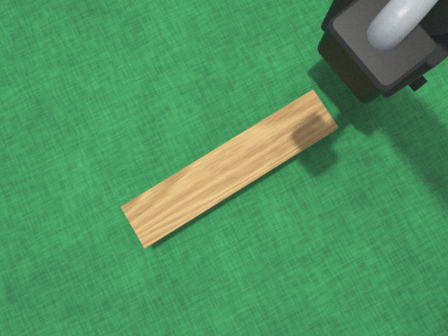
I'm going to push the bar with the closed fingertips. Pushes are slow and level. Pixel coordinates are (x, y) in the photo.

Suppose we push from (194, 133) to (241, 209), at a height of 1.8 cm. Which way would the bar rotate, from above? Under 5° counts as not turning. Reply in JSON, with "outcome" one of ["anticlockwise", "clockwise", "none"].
{"outcome": "anticlockwise"}
